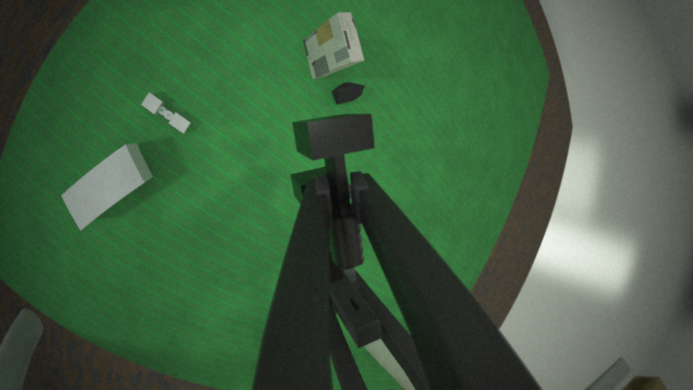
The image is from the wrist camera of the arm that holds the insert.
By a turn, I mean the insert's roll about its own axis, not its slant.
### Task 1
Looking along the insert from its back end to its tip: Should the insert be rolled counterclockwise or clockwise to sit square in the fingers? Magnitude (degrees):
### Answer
17° clockwise
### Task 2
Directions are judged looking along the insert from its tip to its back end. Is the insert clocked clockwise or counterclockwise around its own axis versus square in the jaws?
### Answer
Clockwise
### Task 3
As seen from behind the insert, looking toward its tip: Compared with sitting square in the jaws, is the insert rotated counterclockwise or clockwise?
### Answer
Counterclockwise
